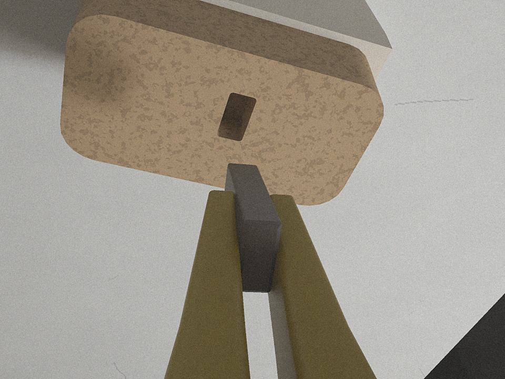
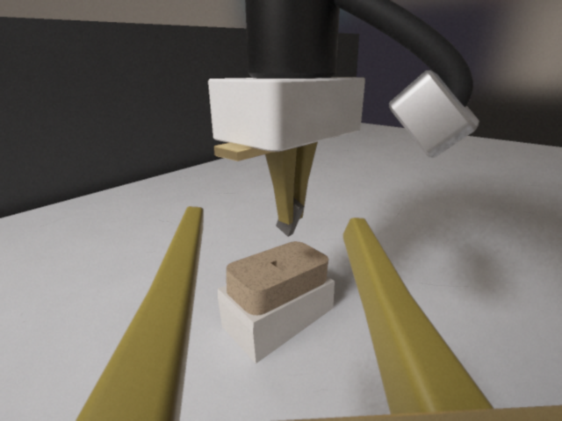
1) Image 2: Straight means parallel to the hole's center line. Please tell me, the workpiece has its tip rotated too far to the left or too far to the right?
Too far to the left.
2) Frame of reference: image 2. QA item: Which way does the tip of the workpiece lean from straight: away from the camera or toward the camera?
The tip leans 17° away from the camera.
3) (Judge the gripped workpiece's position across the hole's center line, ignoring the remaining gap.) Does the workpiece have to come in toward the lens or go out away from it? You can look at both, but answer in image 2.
out
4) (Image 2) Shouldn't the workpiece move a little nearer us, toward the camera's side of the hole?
No
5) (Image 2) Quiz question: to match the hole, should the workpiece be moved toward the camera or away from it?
Away from it
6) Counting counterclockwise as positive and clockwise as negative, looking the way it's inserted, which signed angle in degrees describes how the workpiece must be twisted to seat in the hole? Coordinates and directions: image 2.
-8°
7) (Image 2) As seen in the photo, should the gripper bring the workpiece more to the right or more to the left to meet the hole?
It should bring it more to the left.
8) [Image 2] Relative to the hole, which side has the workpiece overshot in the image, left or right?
Right
